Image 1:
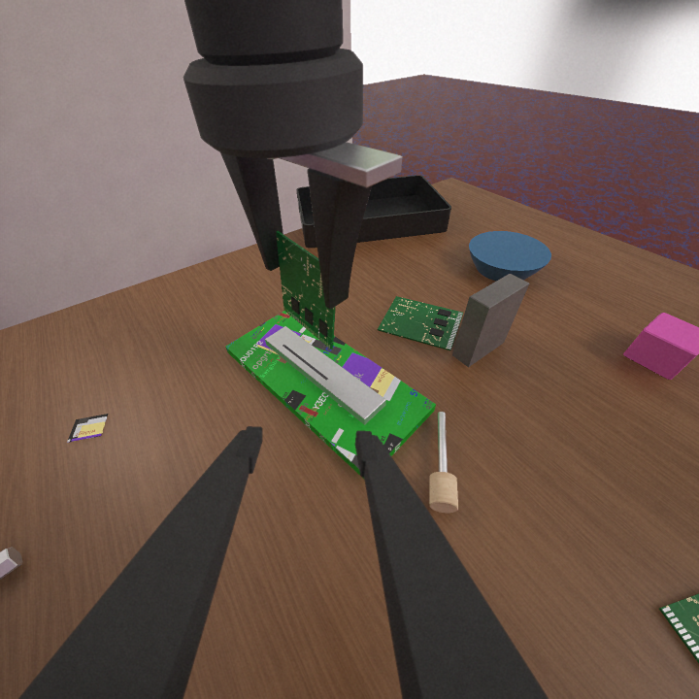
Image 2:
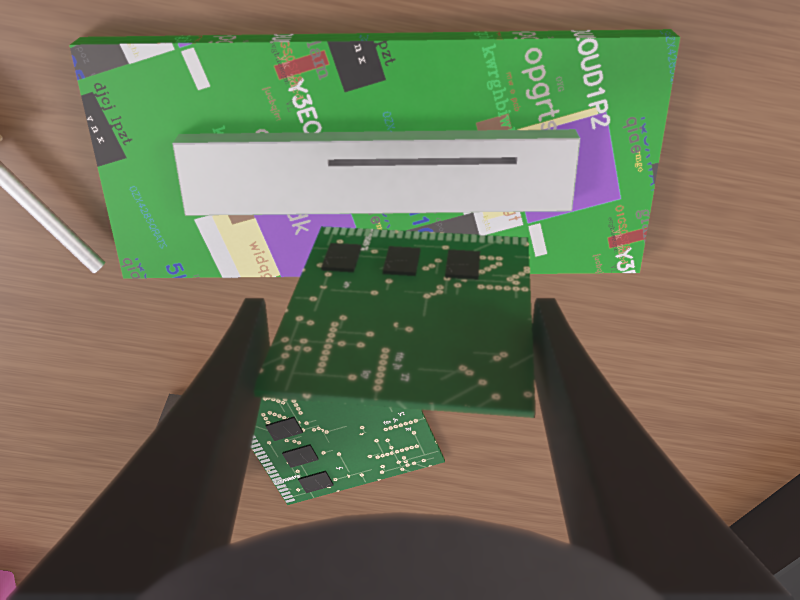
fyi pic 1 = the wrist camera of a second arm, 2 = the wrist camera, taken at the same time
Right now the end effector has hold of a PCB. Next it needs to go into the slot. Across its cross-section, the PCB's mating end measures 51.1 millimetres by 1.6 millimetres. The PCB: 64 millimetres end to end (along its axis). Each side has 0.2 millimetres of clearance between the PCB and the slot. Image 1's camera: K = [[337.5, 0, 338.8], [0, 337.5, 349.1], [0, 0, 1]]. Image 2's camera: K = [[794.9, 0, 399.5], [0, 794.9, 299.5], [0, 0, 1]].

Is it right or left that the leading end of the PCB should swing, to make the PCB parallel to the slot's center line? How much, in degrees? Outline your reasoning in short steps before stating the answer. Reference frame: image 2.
Leading end at (423, 234)
50 mm back along its center line: (400, 357)
If it were straight, that would be at (429, 354)
The difference has a component of 29.8 px left
At about 5.16 px/mm, that's 29.8 / 5.16 = 5.8 mm
Its tail end leans asin(5.8 / 50) = 7° that way, so its leading end points right
=> 7 degrees left
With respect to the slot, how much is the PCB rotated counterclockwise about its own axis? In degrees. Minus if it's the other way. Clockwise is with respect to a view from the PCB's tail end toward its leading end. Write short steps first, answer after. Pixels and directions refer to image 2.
Across its leading end, its midline runs from (323, 228) to (525, 239)
Matched to the slot, that would run from (323, 229) to (525, 238)
So it's rolled about 1° clockwise
=> -1
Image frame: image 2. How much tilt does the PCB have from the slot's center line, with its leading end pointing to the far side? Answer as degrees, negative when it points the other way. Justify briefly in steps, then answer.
If it were straight, the PCB would be seen about 28° from end-on
It's seen about 29° from end-on
Its tail end leans 29 - 28 = 1° to the far side, so its leading end points to the near side
=> -1
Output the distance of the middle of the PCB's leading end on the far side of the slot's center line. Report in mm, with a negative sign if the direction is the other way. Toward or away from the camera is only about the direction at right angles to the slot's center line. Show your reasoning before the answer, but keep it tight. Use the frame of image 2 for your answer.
Image 2: leading end at (423, 234), slot at (422, 161)
Image 1: leading end at (307, 328), slot at (304, 361)
Let g be the gap along the axis, d the offset away from image 2's camera, and s the offset to the right in image 2
s ≈ -0.8 mm
In image 2 it looks 17.5 mm out along the axis: 0.38 g + 0.92 d = 17.5
In image 1 it looks 22.2 mm out along the axis: 0.68 g + 0.44 d + 0.59 s = 22.2
Solving: g = 28.7 mm, d = 7.2 mm
=> 7.2
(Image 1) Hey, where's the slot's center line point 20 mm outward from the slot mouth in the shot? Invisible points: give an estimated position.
(300, 342)
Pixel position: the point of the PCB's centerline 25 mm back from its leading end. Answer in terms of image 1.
(306, 302)
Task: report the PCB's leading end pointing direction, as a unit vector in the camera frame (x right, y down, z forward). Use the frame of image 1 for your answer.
[-0.05, 0.64, 0.77]
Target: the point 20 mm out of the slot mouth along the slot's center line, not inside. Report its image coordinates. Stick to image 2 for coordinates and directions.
(424, 192)
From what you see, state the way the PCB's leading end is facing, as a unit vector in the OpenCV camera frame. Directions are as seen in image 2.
[0.11, -0.55, 0.83]
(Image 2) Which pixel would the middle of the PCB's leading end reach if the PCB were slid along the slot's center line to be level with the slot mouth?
(420, 185)
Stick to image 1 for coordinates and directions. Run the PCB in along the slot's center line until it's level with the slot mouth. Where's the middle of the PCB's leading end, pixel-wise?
(311, 356)
